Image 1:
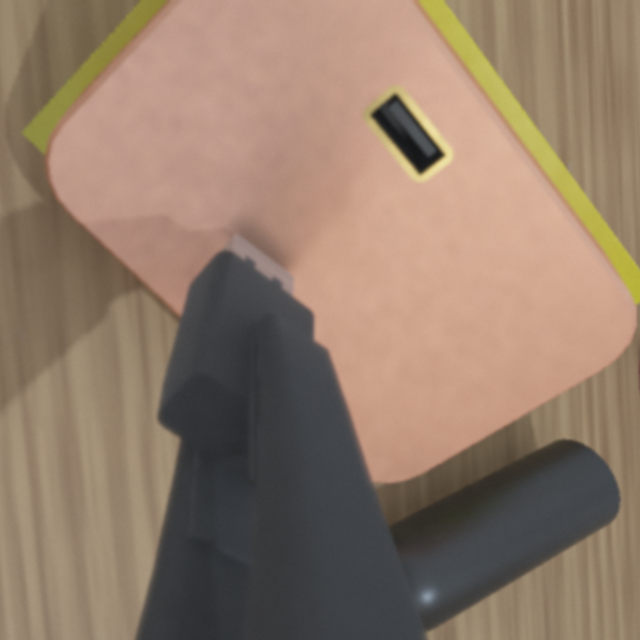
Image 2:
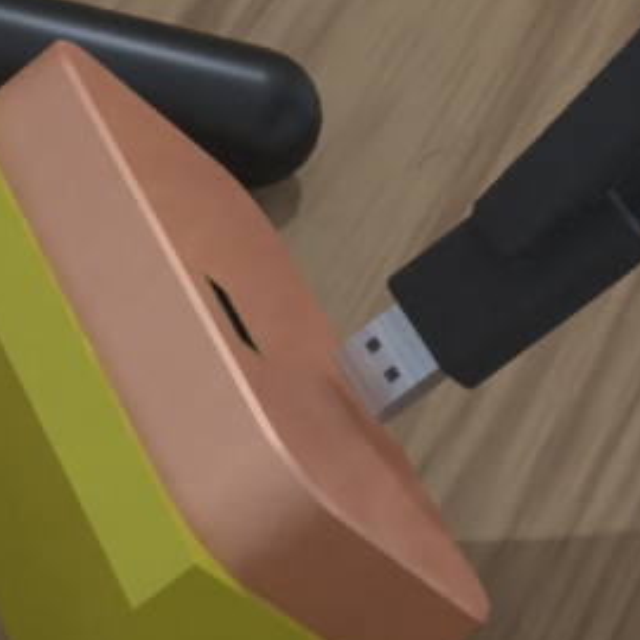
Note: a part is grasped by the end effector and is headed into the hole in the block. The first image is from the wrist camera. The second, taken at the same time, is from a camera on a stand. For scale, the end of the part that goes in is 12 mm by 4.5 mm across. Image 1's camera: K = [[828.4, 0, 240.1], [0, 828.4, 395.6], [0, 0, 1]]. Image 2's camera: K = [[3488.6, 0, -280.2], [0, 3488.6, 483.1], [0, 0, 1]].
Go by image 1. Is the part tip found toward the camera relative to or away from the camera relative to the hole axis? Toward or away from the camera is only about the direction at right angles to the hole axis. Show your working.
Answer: Image 1: tip at (257, 264), hole at (408, 135)
Image 2: tip at (356, 389), hole at (232, 315)
Let g be the gap along the axis, d the offset away from image 1's camera, and s the offset to the right in image 1
s ≈ -23.2 mm
In image 1 it looks 11.9 mm out along the axis: 0.33 g + 0.91 d + 0.25 s = 11.9
In image 2 it looks 7.1 mm out along the axis: 0.98 g + 0.19 d - 0.04 s = 7.1
Solving: g = 2.7 mm, d = 18.5 mm
Answer: Away

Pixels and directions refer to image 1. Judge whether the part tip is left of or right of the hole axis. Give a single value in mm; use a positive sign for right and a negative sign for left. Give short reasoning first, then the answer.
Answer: Tip at (257, 264), hole at (408, 135)
Gap along the axis ≈ 2.6 mm
Pushed straight in, it lands at (258, 257)
Its miss has a component of 151.8 px left
Scale that way ≈ 6.56 px/mm
Offset = 151.8 / 6.56 = 23.1 mm
Answer: -23.1

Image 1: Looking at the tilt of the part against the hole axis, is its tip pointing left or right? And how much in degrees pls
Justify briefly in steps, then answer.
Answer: Tip at (257, 264)
30 mm back along its center line: (242, 370)
If it were straight, that would be at (242, 370)
The difference has a component of 0.0 px right
At about 7.65 px/mm, that's 0.0 / 7.65 = 0.0 mm
Its rear end leans asin(0.0 / 30) = 0° that way
Answer: 0°

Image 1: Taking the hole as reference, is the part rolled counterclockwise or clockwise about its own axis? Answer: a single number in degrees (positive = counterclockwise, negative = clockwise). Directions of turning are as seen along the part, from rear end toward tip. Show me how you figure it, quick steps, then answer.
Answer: Across its tip, its midline runs from (227, 242) to (286, 286)
Matched to the hole, that would run from (231, 238) to (282, 290)
So it's rolled about 9° counterclockwise
Answer: 9

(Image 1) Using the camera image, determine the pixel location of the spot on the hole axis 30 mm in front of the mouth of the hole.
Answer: (430, 221)

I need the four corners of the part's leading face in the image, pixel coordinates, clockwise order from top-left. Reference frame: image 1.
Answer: (236, 232), (295, 276), (277, 295), (218, 252)

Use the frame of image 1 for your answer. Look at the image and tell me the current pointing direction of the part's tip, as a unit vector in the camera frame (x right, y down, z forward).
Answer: [0.08, -0.59, 0.81]

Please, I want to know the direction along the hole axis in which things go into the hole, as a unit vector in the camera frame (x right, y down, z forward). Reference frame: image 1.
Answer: [0.08, -0.59, 0.81]

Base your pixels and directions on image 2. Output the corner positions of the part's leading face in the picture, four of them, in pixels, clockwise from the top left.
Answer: (328, 351), (342, 360), (384, 426), (370, 418)

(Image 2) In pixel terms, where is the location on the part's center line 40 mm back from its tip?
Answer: (594, 210)

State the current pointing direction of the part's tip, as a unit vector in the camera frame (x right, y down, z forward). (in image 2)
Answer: [-0.74, 0.59, 0.33]

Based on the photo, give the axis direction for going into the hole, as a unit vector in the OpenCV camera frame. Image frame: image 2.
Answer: [-0.74, 0.59, 0.33]

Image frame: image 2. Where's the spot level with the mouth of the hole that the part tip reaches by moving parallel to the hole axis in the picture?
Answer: (341, 400)

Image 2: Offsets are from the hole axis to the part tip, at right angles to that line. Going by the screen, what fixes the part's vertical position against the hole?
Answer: Bring it higher
